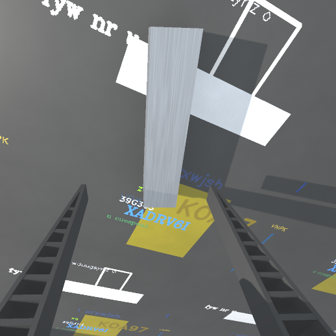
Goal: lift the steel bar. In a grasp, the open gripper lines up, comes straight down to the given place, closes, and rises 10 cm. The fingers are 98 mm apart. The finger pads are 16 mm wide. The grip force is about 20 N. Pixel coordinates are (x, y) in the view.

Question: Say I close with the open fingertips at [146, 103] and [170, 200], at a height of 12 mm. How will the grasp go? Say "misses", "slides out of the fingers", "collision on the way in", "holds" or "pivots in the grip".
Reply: collision on the way in
